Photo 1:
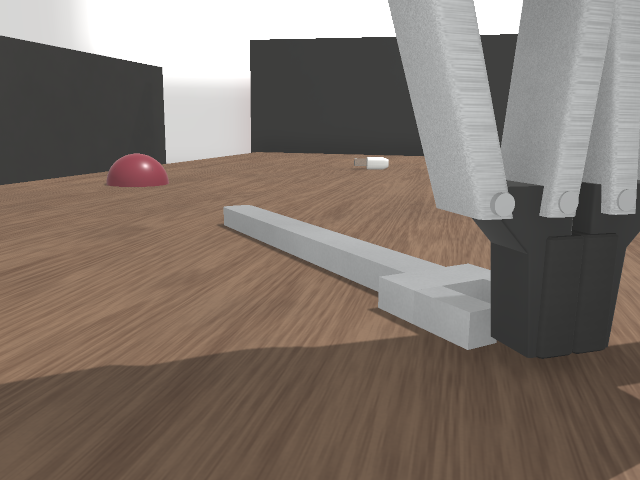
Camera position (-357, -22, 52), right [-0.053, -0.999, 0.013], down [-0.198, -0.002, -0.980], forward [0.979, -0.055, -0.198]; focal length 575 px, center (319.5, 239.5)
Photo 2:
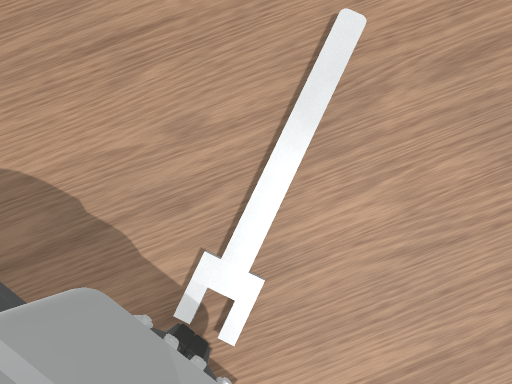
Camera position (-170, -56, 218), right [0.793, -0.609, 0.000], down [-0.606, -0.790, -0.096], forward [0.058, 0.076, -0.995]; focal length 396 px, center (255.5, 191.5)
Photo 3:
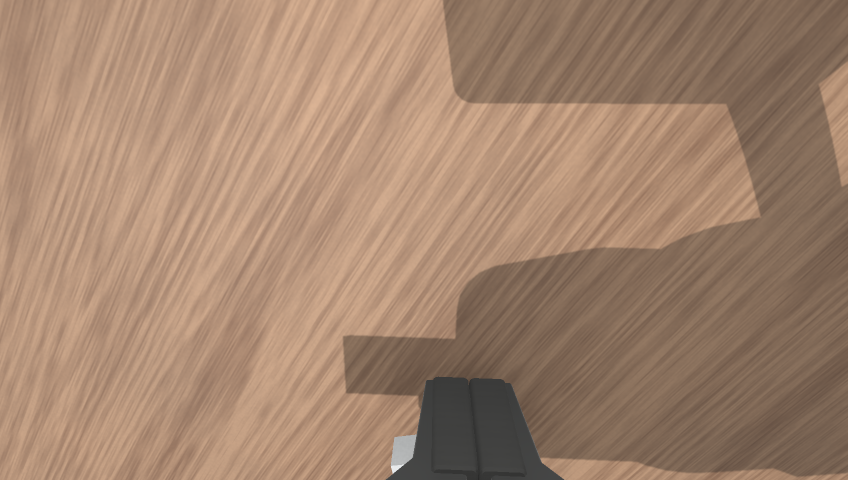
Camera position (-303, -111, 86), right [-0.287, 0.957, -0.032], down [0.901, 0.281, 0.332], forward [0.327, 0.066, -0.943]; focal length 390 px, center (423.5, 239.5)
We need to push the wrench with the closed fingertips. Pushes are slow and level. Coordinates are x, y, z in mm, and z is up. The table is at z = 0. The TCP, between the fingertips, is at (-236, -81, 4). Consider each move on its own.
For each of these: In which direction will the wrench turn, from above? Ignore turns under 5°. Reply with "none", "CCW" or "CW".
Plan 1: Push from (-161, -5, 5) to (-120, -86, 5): CW
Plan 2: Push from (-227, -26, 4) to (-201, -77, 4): CCW
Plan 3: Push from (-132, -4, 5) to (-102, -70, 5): CW
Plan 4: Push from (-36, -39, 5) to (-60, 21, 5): CCW
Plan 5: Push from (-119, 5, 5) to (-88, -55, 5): CW
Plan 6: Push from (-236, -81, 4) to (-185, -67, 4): none
